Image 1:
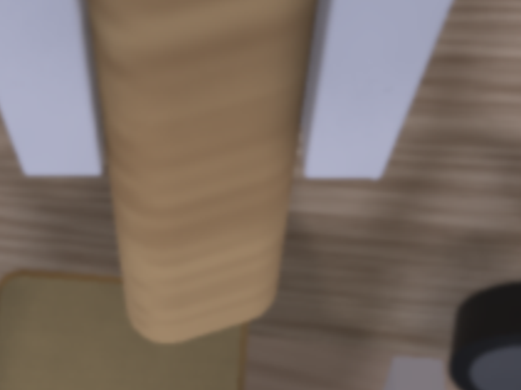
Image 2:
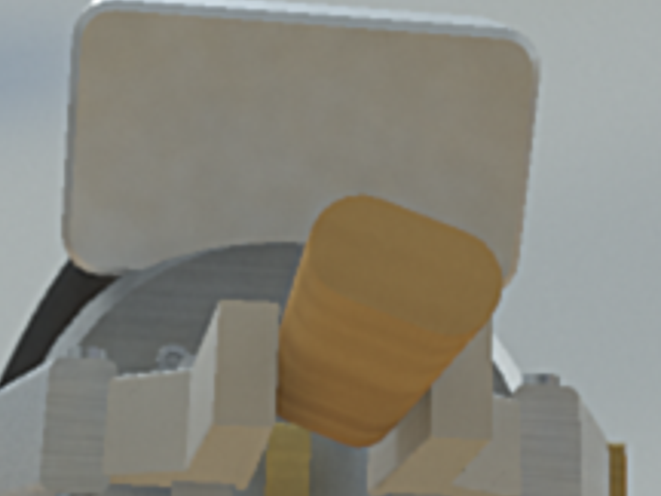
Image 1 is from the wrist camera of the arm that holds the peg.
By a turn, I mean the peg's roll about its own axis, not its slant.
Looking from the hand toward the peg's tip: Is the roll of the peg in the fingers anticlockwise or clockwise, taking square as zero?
Anticlockwise

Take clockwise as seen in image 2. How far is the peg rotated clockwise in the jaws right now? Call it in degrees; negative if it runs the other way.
19
